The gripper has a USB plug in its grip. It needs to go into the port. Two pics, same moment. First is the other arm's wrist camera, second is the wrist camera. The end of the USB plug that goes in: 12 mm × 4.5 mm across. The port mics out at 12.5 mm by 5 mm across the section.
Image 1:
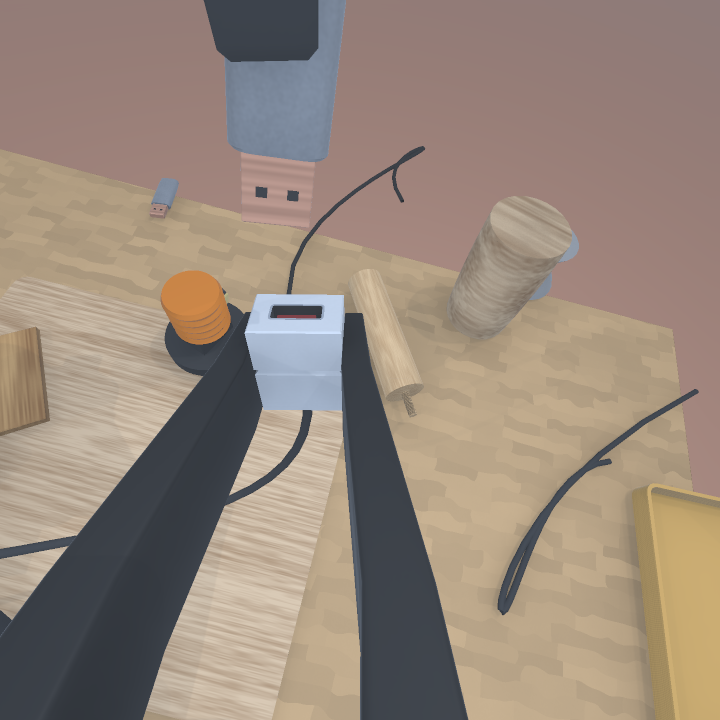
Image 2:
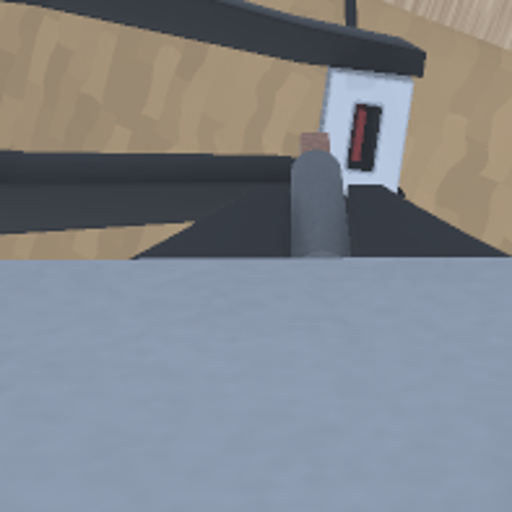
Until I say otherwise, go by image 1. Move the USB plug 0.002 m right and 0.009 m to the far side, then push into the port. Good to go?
Not yet. Swing the USB plug's rear end 10.0° left, pivoting on its tip. Roll it 8.6° clockwise, as seen from its rear end. Then make that move, and guide it straight in.

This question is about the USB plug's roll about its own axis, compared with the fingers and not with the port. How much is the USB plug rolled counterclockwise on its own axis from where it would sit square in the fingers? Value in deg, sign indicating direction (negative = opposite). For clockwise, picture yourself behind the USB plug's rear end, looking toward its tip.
-0.1
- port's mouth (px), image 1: [296, 311]
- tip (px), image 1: [275, 219]
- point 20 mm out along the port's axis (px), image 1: [287, 238]
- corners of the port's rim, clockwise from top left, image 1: [272, 305], [322, 305], [321, 318], [269, 318]
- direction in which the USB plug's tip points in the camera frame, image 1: [-0.17, 0.73, 0.66]
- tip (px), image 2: [314, 167]
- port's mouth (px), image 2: [364, 137]
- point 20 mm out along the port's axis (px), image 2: [369, 161]
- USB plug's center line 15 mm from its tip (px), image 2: [317, 207]
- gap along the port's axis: 0.029 m
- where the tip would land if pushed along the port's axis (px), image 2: [315, 131]
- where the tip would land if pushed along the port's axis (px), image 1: [292, 336]

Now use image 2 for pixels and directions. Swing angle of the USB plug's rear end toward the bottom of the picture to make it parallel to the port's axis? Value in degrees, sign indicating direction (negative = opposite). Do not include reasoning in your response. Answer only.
-9.9

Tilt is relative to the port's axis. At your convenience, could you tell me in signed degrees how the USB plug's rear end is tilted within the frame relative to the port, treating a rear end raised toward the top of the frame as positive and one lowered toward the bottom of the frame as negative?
-9.9°

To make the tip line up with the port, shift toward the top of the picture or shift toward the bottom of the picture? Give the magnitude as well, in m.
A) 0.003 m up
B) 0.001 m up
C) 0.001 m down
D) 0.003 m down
C
